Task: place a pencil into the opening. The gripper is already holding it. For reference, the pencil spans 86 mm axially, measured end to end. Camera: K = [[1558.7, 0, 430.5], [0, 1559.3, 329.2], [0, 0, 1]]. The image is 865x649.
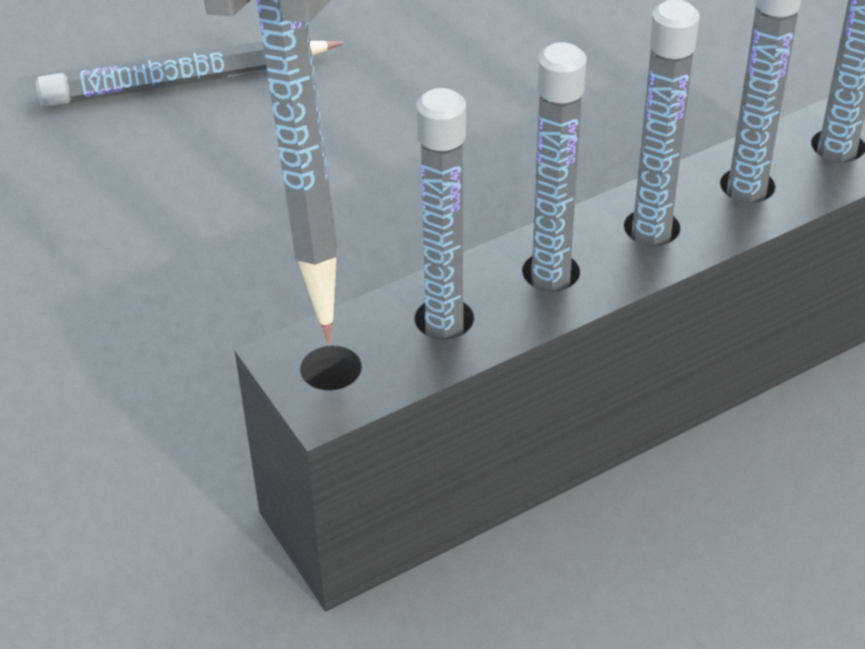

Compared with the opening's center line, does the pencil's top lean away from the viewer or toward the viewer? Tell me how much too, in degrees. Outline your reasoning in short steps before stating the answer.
If it were straight, the pencil would be seen about 44° from end-on
It's seen about 55° from end-on
Its top leans 55 - 44 = 11° away from the viewer, so its leading end points toward the viewer
Answer: away, 11°

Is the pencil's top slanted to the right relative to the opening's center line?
no

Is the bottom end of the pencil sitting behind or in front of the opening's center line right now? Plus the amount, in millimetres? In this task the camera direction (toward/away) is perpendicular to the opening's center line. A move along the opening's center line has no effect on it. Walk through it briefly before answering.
Leading end at (328, 342), opening at (330, 367)
Gap along the axis ≈ 6.1 mm
Pushed straight in, it lands at (330, 364)
Its miss has a component of 2.9 px away from the viewer
Scale that way ≈ 3.86 px/mm
Offset = 2.9 / 3.86 = 0.8 mm
Answer: behind, 0.8 mm

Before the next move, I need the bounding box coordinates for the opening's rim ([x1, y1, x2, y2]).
[300, 345, 361, 390]

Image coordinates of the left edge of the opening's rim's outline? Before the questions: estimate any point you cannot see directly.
(300, 370)

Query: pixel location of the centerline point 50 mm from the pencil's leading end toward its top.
(294, 98)

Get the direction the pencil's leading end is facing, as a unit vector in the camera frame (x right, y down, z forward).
[0.08, 0.82, 0.57]

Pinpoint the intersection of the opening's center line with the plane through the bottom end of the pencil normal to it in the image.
(328, 345)

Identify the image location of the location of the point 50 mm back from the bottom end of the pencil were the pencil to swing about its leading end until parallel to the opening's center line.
(309, 128)
